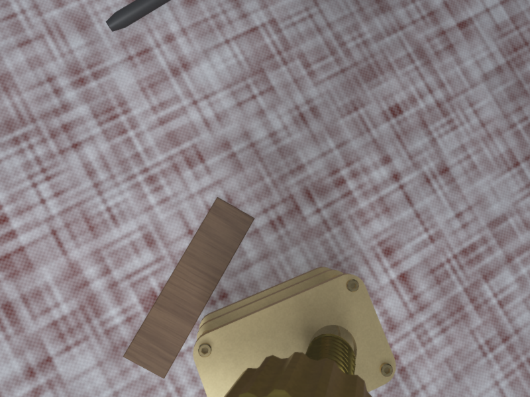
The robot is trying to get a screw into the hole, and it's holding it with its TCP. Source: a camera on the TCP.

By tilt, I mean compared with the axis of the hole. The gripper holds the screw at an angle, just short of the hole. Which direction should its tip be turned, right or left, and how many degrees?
Left, 24 degrees

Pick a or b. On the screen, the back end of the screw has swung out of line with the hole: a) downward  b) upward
a

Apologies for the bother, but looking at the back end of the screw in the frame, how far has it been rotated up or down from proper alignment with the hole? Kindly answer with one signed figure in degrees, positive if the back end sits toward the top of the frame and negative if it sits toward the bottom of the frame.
-6°

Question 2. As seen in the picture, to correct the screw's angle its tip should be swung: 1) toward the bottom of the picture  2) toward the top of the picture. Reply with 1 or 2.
1

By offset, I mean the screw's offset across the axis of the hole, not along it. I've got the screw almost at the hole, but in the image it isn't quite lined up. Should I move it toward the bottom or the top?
top

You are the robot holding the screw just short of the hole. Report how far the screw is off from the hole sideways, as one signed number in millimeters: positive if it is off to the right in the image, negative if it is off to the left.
-2.3 mm

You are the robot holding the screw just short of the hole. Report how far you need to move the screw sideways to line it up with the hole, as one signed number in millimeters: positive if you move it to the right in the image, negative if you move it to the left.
+2.3 mm
